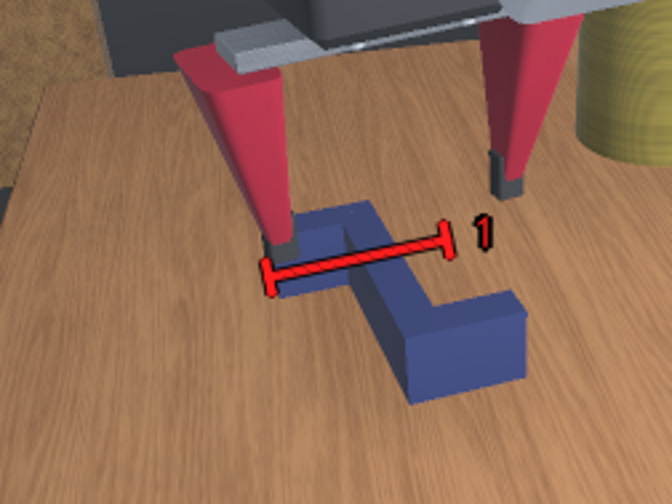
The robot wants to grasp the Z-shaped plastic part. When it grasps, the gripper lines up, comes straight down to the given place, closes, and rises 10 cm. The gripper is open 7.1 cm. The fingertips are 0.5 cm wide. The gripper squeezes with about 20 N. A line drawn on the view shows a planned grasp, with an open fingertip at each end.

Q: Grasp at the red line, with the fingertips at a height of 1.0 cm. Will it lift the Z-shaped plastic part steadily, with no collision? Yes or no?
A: Yes
